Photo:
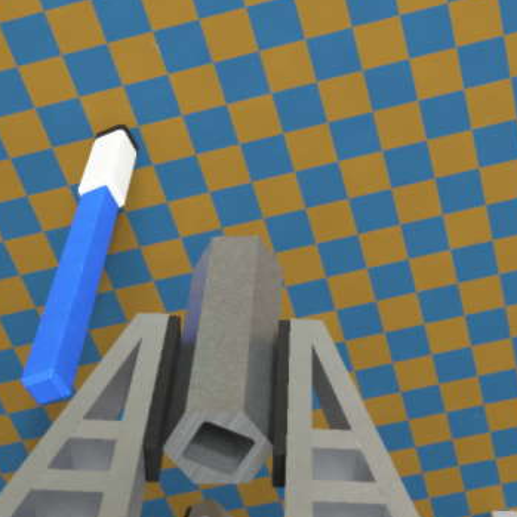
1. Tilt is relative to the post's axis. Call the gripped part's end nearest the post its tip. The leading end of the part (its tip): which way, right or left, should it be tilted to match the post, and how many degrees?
Left, 2°

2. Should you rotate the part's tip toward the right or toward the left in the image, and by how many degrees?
Toward the left, 2°

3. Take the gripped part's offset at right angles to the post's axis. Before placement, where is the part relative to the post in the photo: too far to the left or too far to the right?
It's too far to the right.

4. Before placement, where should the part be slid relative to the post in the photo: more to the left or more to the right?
It should be slid more to the left.

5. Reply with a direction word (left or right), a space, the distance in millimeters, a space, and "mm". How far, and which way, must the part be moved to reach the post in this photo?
left 26.3 mm

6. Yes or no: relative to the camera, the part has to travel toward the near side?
No
